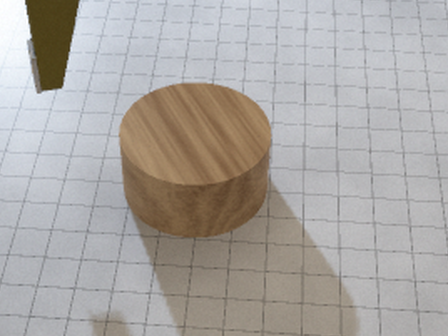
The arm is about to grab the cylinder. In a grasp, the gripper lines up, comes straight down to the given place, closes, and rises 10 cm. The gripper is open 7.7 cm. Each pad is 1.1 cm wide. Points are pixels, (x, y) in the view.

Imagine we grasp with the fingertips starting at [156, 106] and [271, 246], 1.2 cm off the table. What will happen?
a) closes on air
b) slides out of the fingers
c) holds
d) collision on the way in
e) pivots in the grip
c
